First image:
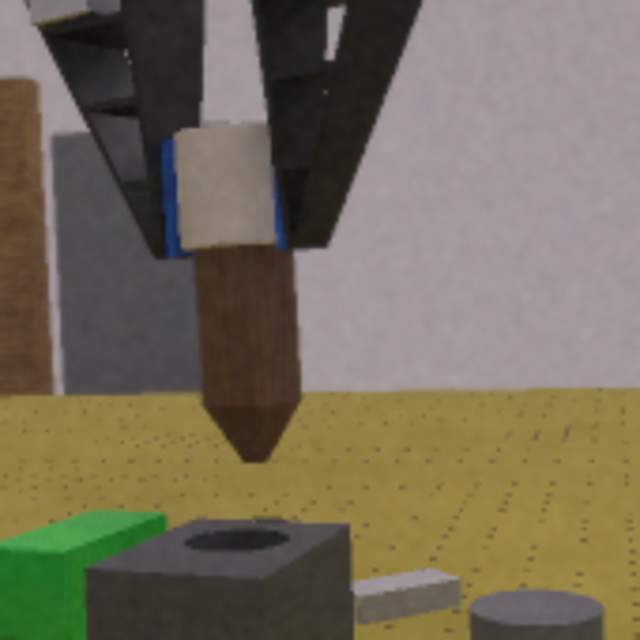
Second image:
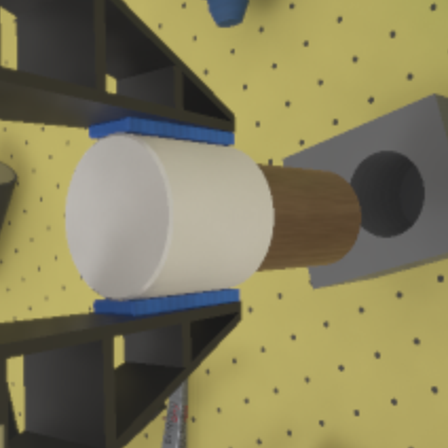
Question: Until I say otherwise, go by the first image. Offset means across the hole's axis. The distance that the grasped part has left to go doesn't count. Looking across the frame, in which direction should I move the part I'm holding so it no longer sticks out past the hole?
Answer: To the left.

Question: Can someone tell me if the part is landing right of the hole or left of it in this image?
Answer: It's landing right of it.

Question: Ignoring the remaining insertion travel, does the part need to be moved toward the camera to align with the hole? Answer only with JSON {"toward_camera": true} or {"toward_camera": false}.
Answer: {"toward_camera": false}

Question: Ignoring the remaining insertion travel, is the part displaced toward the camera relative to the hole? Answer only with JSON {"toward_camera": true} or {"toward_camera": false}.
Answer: {"toward_camera": true}

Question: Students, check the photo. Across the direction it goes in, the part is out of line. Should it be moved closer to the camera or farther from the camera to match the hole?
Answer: Farther
